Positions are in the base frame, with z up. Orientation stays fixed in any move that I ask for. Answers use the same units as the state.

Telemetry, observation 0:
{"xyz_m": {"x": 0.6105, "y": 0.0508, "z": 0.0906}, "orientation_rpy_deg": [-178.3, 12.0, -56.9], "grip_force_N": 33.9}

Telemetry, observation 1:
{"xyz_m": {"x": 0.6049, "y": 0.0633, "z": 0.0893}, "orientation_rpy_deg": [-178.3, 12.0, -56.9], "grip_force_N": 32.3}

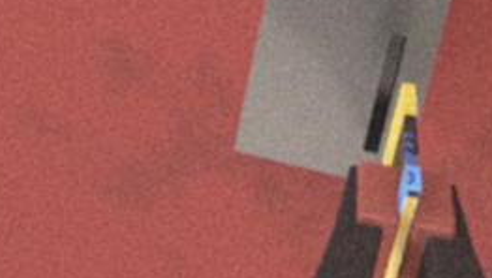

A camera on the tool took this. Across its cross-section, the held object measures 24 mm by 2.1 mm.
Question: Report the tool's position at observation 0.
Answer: {"x": 0.6105, "y": 0.0508, "z": 0.0906}

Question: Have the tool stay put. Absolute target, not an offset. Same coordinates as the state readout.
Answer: {"x": 0.6049, "y": 0.0633, "z": 0.0893}
